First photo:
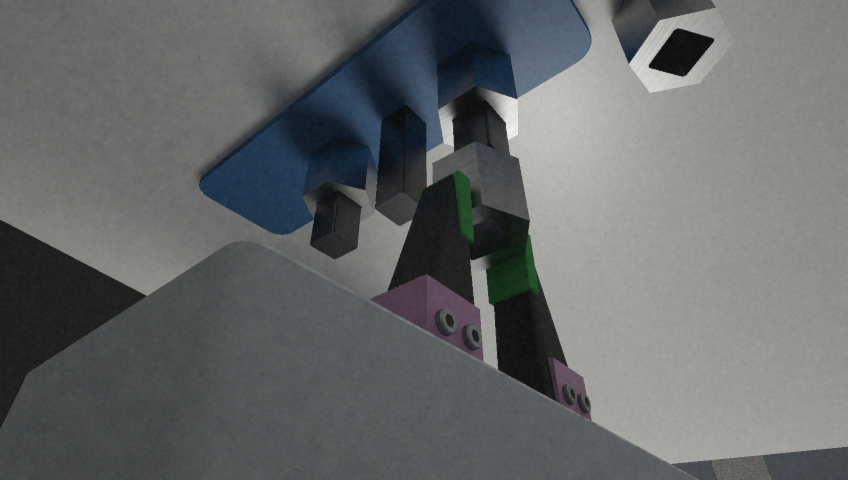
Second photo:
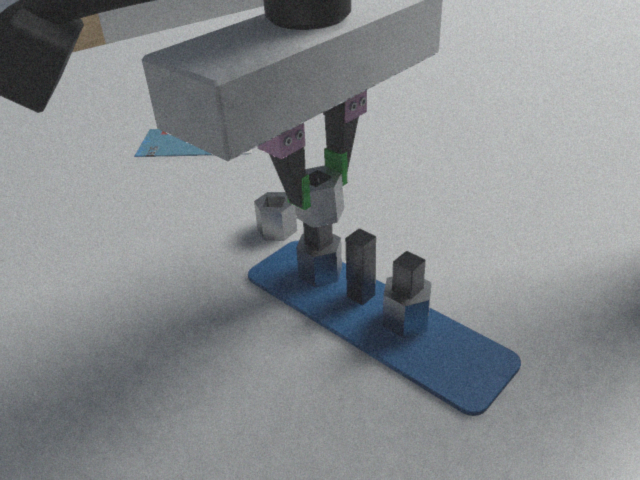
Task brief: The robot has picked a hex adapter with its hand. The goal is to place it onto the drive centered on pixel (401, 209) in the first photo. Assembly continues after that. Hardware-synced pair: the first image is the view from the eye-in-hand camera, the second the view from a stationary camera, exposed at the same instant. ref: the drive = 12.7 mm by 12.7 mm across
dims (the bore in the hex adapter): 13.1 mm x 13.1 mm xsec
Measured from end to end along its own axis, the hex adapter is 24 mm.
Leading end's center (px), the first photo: (474, 178)
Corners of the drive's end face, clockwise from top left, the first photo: (373, 208), (402, 191), (428, 211), (399, 226)
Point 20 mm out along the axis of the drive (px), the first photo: (399, 260)
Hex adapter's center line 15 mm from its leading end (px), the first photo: (478, 215)
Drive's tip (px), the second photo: (360, 237)
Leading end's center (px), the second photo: (320, 213)
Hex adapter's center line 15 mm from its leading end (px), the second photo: (318, 191)
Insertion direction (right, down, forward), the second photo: [0.05, 0.80, 0.60]
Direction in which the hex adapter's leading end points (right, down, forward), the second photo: [0.10, 0.79, 0.60]
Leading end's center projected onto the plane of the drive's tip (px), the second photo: (321, 218)
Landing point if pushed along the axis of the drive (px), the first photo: (474, 169)

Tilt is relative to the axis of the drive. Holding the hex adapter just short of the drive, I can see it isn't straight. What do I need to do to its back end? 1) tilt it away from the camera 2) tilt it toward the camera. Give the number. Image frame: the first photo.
1

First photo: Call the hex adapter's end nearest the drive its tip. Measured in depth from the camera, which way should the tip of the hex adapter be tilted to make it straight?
Toward the camera

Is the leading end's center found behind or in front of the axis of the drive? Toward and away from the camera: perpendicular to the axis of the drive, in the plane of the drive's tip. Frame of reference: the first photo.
In front

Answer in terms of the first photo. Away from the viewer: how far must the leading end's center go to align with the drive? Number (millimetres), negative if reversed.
18.0

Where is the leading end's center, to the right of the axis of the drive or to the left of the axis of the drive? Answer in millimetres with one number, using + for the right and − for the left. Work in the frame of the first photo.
23.2

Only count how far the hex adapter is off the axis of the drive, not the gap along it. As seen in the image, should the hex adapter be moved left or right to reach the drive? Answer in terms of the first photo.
Left

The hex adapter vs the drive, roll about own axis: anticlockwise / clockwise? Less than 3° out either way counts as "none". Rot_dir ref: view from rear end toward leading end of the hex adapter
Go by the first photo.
Clockwise

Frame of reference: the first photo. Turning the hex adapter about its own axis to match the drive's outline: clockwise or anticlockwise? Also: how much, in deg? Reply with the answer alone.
5° anticlockwise
